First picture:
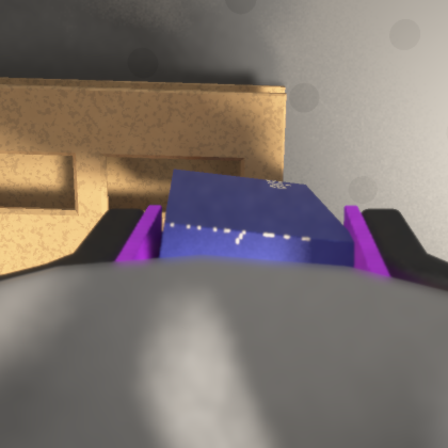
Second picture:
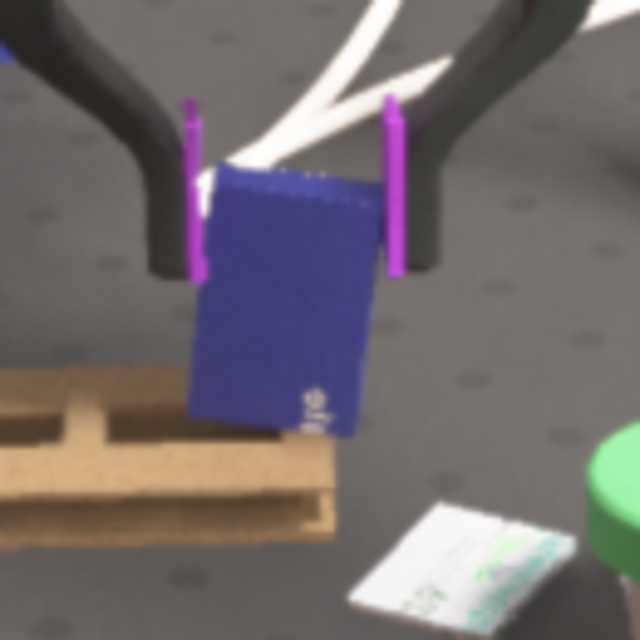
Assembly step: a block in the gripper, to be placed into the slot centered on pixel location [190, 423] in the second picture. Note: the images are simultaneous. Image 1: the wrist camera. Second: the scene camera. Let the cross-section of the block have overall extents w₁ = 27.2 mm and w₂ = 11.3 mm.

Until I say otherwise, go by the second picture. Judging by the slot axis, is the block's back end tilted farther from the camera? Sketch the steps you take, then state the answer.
If it were straight, the block would be seen about 61° from end-on
It's seen about 69° from end-on
Its back end leans 69 - 61 = 8° farther from the camera, so its leading end points closer to the camera
Answer: Yes
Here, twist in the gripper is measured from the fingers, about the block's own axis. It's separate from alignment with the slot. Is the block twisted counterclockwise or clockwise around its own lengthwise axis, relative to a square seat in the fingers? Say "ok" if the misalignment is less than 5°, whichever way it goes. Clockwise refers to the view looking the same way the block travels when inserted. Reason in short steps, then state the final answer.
Across its leading end, its midline runs from (190, 403) to (356, 426)
Square in the fingers, that would run from (189, 408) to (356, 422)
So it's rolled about 8° clockwise
Answer: Clockwise
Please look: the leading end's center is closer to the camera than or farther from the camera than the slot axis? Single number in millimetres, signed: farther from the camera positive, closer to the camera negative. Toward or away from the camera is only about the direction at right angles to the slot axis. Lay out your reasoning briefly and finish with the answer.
The second picture: leading end at (273, 415), slot at (190, 423)
The first picture: leading end at (236, 203), slot at (172, 187)
Let g be the gap along the axis, d the offset away from the second picture's camera, and s the offset to the right in the second picture
s ≈ 13.5 mm
In the second picture it looks 0.8 mm out along the axis: 0.88 g + 0.48 d - 0.01 s = 0.8
In the first picture it looks -2.5 mm out along the axis: 0.37 g - 0.84 d - 0.4 s = -2.5
Solving: g = 2.4 mm, d = -2.4 mm
Answer: -2.4
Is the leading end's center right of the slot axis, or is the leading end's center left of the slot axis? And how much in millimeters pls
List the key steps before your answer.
Leading end at (273, 415), slot at (190, 423)
Gap along the axis ≈ 2.4 mm
Pushed straight in, it lands at (273, 427)
Its miss has a component of 83.0 px right
Scale that way ≈ 6.15 px/mm
Offset = 83.0 / 6.15 = 13.5 mm
Answer: 13.5 mm right
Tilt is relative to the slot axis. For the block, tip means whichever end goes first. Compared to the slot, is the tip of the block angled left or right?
Left.
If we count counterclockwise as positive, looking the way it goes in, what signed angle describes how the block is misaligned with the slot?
-7°
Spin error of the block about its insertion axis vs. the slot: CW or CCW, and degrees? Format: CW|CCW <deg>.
CW 7
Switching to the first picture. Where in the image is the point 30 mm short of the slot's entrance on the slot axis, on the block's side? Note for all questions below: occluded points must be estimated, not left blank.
(142, 251)
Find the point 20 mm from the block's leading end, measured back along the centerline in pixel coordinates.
(245, 231)
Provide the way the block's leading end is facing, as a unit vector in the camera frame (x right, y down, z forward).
[-0.13, -0.11, 0.99]
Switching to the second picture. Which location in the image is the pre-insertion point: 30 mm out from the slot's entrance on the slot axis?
(184, 256)
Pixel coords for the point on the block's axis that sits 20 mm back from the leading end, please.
(286, 299)
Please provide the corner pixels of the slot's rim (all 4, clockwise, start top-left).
(105, 407), (276, 403), (276, 439), (103, 442)
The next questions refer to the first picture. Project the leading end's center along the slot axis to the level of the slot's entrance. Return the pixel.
(237, 199)
